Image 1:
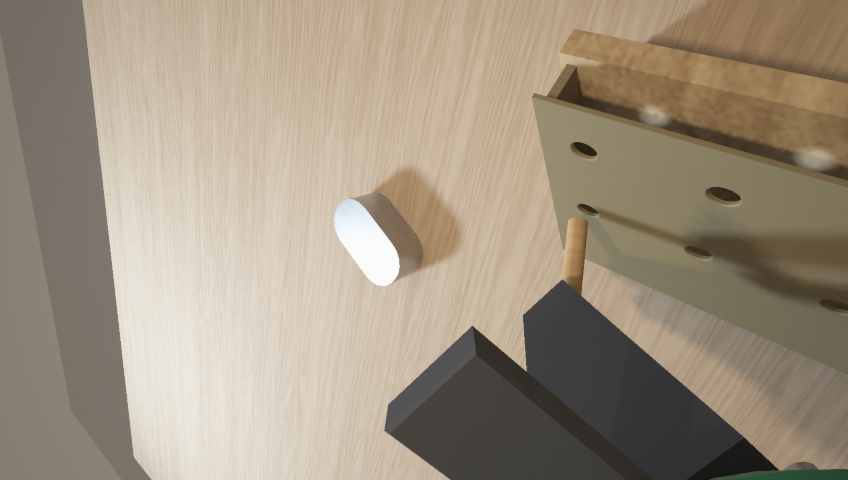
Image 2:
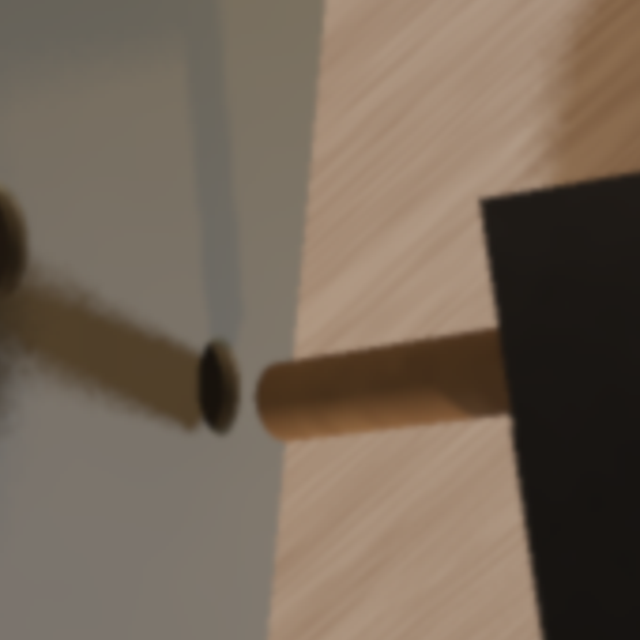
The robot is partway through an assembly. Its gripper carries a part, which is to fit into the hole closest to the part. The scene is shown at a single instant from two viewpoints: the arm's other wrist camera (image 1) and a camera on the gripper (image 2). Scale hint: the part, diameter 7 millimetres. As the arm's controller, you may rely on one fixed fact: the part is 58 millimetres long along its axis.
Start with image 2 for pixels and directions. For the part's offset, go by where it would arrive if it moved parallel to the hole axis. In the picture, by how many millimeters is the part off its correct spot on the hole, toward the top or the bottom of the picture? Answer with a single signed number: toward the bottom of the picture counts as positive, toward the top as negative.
+1.4 mm
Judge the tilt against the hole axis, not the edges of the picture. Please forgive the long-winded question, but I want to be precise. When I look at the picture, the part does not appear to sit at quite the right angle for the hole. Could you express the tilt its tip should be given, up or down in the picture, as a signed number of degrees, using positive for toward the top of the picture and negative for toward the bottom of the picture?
+5°
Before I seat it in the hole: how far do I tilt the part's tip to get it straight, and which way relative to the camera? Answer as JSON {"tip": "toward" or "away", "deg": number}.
{"tip": "toward", "deg": 21}
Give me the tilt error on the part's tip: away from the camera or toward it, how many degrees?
Away from the camera, 21°
